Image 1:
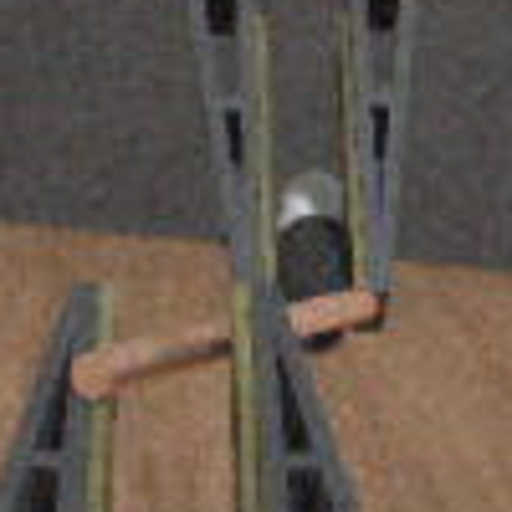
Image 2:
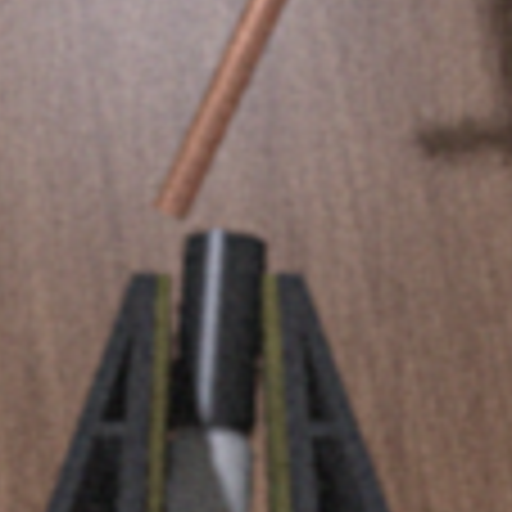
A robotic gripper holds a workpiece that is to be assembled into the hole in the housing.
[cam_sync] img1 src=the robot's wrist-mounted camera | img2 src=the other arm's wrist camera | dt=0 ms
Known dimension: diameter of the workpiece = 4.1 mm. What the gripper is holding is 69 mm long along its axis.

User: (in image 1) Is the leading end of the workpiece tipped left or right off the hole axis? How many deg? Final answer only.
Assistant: Right, 21°

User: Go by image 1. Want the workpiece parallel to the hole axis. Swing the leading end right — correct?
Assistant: No

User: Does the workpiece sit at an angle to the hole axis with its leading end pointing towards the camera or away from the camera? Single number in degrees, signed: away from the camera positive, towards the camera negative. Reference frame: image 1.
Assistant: 22

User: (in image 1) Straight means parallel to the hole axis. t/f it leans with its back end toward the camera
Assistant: true

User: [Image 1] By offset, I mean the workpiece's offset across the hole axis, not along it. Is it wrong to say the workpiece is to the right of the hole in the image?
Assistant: No

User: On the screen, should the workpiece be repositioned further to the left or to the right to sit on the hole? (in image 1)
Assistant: It should be repositioned further to the left.

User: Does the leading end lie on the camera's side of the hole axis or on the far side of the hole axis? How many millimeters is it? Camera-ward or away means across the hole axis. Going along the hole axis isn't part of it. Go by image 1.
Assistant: Camera's side, 4.2 mm

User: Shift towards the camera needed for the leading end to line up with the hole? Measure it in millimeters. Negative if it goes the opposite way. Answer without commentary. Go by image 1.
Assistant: -4.2

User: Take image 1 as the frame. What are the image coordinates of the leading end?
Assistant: (360, 303)

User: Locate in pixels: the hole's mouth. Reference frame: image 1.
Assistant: (308, 323)

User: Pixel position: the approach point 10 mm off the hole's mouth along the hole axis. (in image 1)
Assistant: (306, 362)

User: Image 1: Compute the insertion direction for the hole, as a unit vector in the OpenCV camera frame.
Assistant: [0.11, -0.45, 0.88]

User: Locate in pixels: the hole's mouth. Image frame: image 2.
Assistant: (225, 242)

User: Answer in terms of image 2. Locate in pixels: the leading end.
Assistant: (168, 213)

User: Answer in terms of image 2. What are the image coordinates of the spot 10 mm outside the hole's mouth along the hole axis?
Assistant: (231, 163)

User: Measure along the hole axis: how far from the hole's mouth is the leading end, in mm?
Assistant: 1.9 mm

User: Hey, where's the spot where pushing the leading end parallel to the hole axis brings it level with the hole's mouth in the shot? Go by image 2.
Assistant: (167, 228)

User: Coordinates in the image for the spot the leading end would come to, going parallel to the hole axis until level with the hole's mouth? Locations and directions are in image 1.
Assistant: (360, 296)
